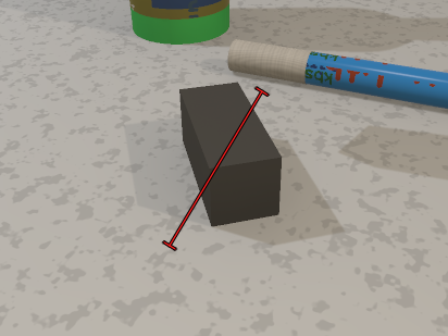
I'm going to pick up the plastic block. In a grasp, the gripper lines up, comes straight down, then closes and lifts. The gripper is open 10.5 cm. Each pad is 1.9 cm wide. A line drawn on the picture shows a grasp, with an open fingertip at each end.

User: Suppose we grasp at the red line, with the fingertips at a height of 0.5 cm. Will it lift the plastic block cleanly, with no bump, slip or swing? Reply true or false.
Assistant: true
